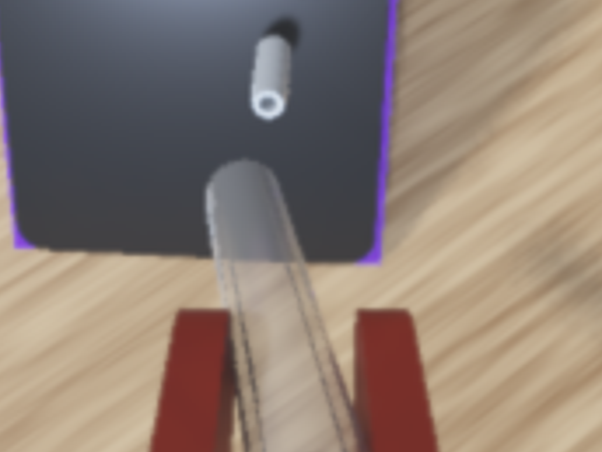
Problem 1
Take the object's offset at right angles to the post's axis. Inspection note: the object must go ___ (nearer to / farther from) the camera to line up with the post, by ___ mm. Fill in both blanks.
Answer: Farther from, 3.6 mm
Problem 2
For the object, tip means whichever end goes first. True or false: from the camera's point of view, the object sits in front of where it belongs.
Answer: True
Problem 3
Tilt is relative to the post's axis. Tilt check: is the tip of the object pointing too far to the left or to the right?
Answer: left
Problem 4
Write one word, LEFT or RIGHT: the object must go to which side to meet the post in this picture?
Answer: RIGHT
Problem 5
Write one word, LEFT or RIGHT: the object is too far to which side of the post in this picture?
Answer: LEFT
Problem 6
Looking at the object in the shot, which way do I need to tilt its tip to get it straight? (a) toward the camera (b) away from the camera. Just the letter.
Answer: a
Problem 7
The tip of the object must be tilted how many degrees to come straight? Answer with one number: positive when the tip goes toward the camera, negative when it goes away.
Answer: +17°
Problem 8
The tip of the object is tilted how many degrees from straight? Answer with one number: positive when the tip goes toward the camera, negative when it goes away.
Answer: -17°
